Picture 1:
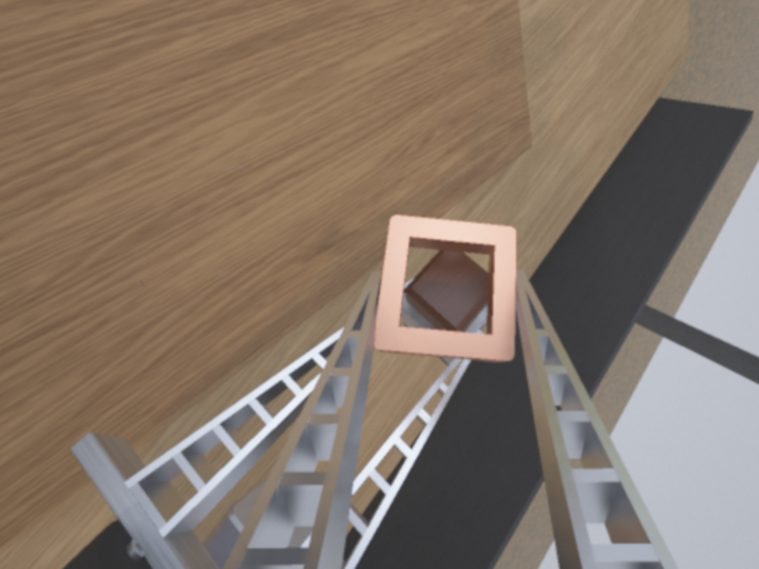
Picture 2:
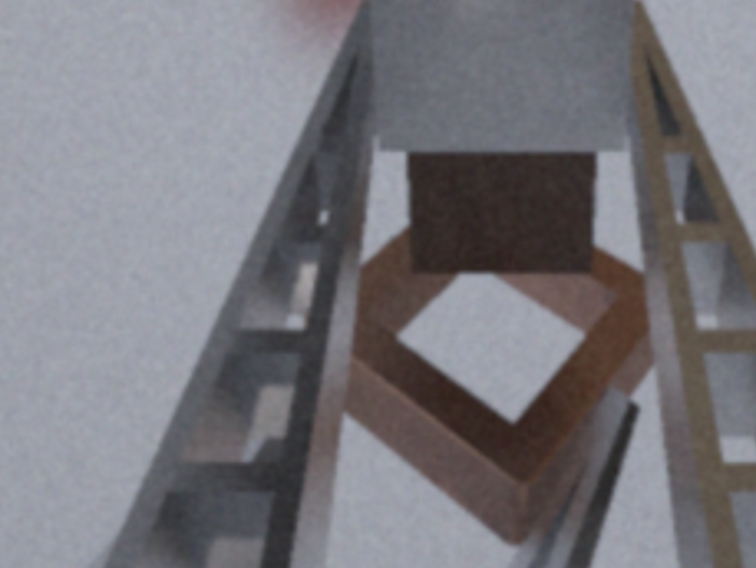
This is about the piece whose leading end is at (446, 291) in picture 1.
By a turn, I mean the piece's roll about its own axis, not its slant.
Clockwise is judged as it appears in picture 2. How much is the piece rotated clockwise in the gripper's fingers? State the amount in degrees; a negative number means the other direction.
-5
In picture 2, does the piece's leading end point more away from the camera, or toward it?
toward
